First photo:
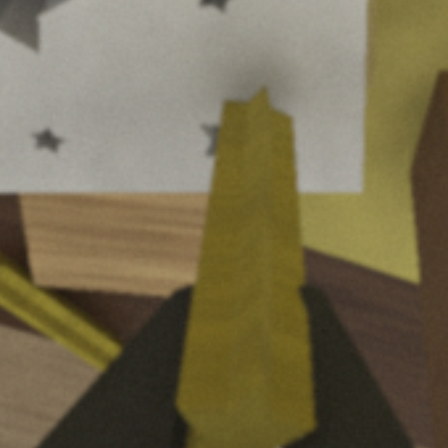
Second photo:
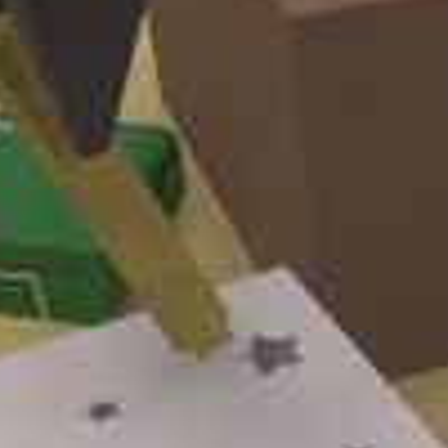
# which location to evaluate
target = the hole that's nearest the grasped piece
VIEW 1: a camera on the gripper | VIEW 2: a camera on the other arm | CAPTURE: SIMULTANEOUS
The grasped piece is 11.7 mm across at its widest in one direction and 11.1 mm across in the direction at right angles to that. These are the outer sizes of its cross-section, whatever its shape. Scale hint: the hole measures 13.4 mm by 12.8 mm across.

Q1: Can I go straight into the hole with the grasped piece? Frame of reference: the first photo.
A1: Not yet. Tilt the grasped piece's tail end 21 degrees to the far side, pivoting on its leading end. Move the grasped piece 3.0 mm left and 9.7 mm to the far side. Then slide it straight in.
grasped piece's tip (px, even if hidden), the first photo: [255, 117]
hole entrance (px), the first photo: [233, 140]
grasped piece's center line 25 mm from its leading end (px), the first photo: [251, 199]
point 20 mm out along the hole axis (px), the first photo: [218, 239]
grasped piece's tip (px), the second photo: [209, 339]
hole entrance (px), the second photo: [270, 353]
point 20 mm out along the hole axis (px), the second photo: [256, 253]
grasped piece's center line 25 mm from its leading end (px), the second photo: [132, 228]
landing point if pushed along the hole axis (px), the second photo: [212, 354]
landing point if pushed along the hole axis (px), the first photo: [257, 103]
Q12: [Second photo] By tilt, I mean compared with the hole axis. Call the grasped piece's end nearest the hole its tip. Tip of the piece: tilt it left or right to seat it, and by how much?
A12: Left by 21°
